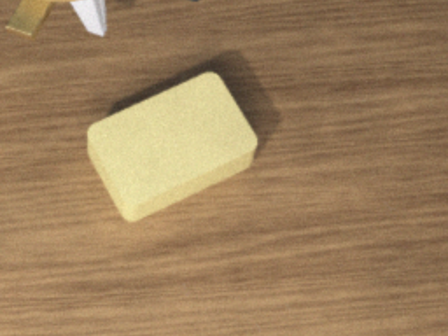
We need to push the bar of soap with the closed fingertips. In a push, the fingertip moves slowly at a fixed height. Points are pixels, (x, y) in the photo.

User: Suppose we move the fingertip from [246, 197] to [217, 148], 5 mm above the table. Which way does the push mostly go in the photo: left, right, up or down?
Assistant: up

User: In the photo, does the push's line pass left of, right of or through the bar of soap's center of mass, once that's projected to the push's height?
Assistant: Right of it

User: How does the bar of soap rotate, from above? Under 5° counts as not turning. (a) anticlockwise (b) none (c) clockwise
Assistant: a
